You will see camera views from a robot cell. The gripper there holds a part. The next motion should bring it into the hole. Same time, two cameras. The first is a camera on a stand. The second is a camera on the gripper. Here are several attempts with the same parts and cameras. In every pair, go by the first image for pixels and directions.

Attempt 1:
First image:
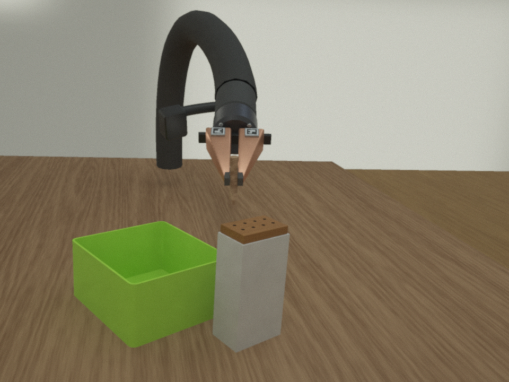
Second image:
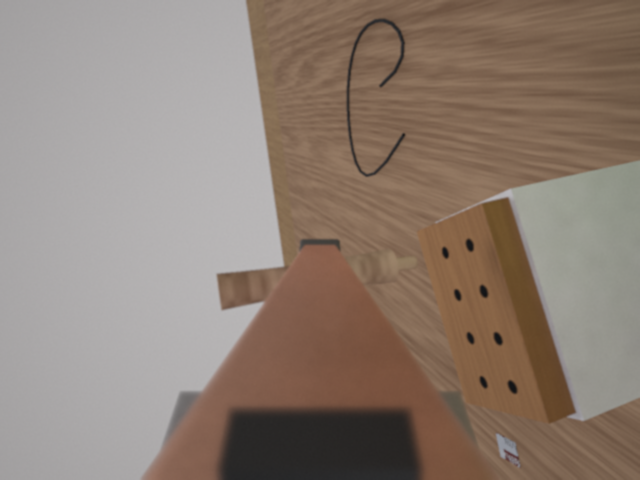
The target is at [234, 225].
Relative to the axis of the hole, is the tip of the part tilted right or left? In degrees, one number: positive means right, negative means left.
2

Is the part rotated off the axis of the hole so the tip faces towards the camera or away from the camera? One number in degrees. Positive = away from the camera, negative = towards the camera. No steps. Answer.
6

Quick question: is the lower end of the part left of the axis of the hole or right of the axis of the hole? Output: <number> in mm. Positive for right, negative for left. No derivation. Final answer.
-3

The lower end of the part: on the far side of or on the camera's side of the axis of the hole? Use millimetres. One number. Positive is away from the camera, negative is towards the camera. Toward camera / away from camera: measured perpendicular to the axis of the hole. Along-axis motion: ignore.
5
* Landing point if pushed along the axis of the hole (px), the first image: [232, 223]

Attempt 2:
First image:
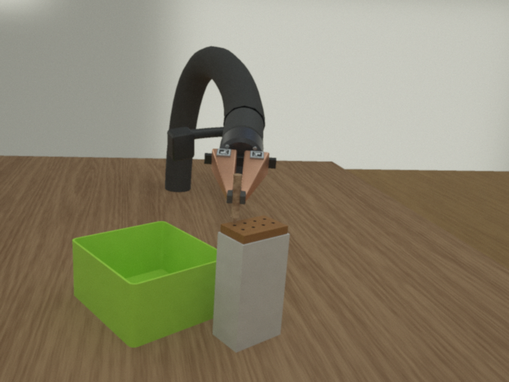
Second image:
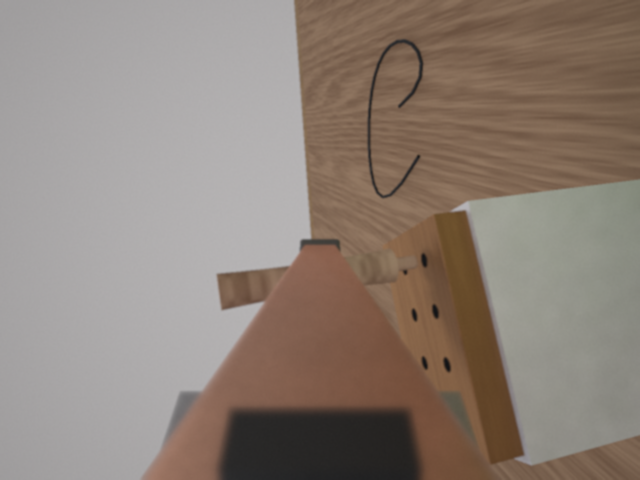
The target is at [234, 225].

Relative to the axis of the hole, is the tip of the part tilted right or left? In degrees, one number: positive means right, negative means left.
0

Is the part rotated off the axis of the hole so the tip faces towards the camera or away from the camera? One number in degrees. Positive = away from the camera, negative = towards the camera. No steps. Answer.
0

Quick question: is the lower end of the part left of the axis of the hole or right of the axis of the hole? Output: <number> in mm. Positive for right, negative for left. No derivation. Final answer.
0

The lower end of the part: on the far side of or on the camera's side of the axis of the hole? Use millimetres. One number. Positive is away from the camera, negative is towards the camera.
0
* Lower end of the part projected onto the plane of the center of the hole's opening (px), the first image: [234, 225]

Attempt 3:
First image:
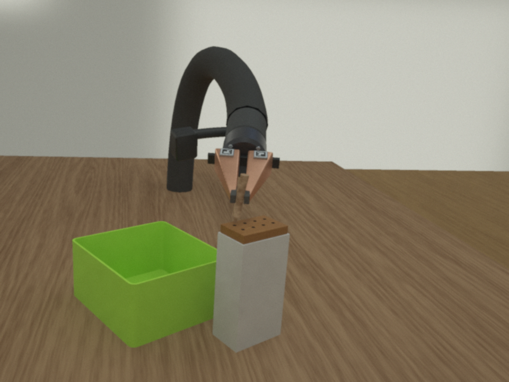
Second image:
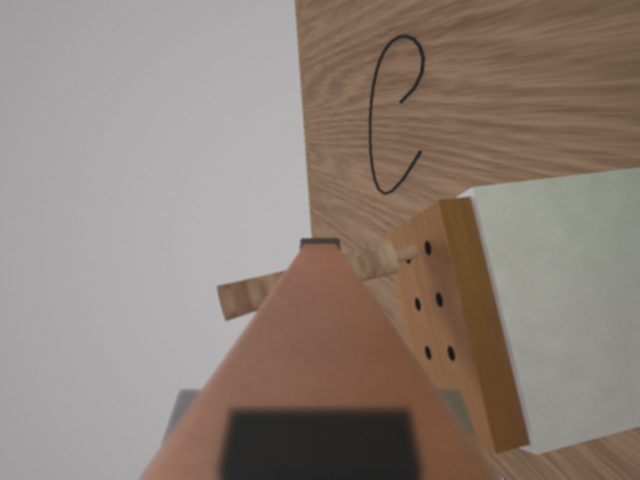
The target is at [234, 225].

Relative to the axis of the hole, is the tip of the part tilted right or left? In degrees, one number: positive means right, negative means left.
-8

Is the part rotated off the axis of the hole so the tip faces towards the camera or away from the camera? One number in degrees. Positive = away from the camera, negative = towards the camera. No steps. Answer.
0

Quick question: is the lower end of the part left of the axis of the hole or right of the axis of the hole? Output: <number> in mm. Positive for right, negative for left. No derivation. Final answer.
0

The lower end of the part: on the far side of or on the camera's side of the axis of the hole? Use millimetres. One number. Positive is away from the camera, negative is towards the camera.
0
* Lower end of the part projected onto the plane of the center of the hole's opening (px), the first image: [234, 225]

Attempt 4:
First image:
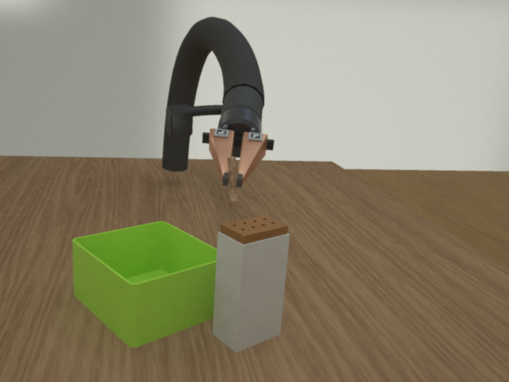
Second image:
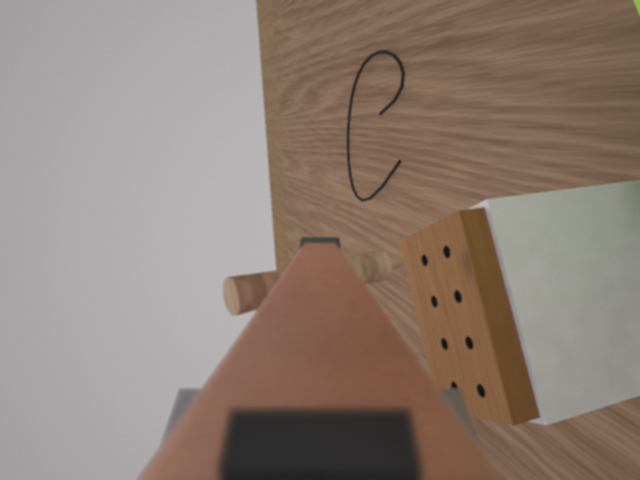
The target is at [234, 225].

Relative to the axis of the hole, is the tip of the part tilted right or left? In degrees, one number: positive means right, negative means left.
6

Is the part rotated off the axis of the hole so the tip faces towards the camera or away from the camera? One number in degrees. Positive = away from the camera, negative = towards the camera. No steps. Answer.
-14

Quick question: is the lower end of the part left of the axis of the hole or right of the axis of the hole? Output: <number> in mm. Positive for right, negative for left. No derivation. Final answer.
-2

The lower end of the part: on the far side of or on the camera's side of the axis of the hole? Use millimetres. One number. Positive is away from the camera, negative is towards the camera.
4
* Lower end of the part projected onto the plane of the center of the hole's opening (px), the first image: [233, 224]

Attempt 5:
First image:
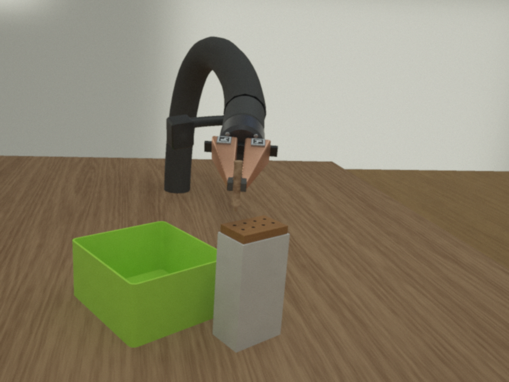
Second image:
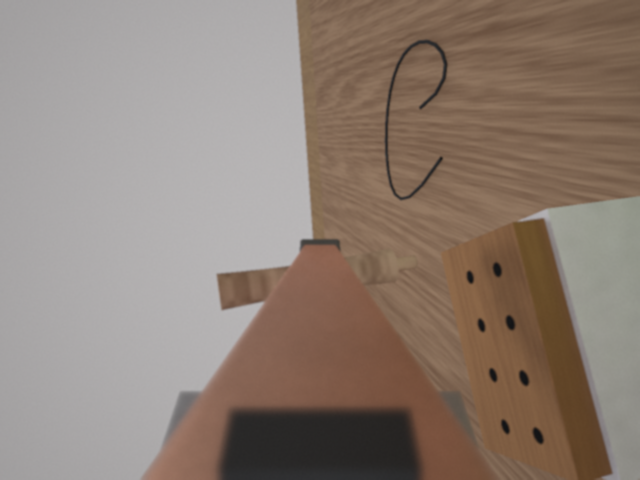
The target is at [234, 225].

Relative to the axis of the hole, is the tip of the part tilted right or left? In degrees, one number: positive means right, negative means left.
0

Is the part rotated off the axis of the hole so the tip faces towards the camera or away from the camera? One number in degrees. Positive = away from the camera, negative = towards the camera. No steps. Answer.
0

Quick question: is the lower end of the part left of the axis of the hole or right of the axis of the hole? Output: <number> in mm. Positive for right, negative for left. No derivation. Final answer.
0

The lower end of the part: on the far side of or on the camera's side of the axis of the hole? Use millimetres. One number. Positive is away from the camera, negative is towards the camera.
-10
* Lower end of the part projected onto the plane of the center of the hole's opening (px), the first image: [234, 228]
